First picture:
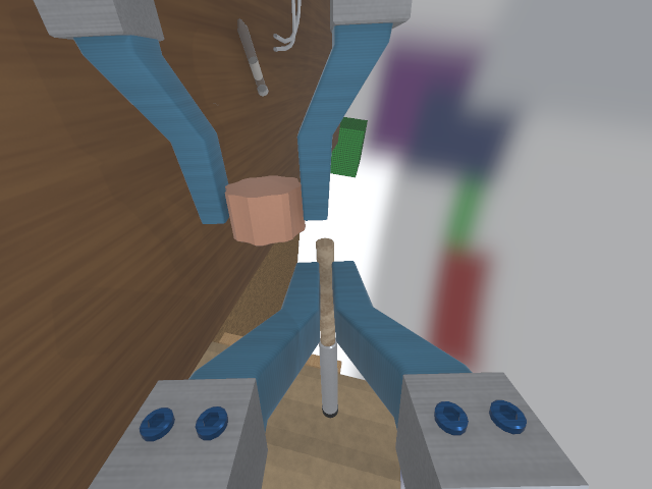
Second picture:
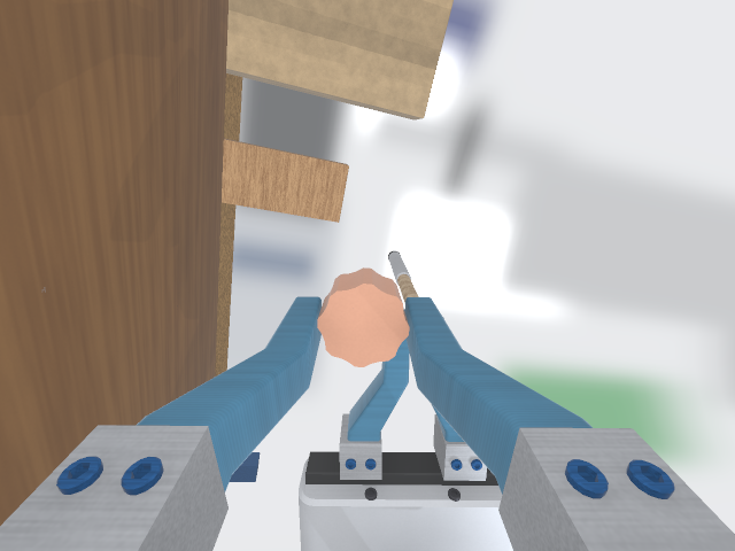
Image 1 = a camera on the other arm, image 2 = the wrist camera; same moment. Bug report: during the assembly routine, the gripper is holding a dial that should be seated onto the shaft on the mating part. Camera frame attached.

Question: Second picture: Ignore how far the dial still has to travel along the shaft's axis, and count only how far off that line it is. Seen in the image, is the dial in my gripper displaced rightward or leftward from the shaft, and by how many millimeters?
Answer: Leftward, 18.1 mm
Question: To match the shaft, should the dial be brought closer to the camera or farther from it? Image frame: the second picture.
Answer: Farther
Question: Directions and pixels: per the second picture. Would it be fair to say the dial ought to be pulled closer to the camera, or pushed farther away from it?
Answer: pushed
